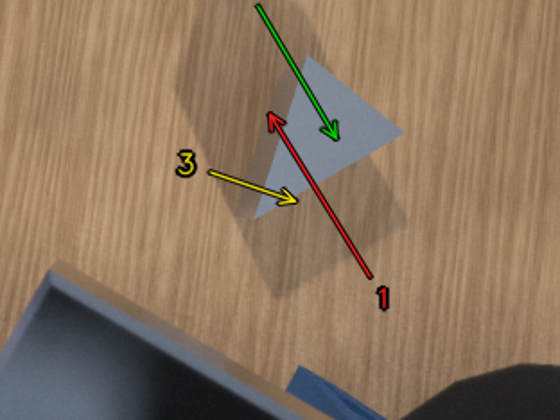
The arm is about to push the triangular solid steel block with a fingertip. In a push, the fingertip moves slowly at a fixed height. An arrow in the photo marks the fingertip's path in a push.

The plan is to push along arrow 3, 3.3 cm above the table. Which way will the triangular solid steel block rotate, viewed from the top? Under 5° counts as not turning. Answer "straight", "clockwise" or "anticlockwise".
anticlockwise
